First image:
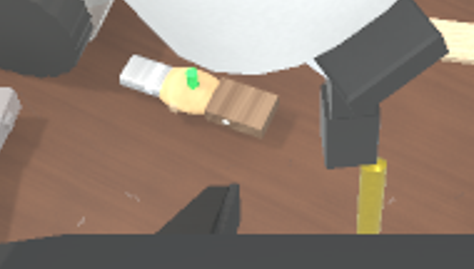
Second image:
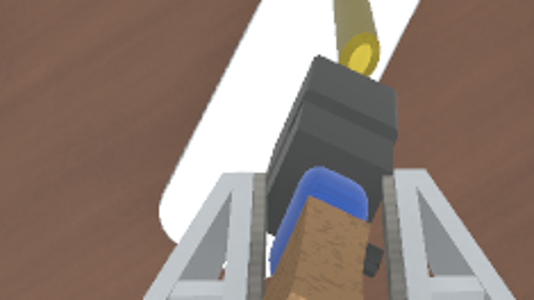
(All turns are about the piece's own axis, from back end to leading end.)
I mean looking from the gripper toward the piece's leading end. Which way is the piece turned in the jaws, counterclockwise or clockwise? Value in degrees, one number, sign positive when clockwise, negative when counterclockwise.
+25
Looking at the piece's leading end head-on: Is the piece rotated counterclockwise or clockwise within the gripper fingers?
Counterclockwise
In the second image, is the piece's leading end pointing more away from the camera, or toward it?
Away
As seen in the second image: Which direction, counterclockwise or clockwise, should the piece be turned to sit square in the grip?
Counterclockwise
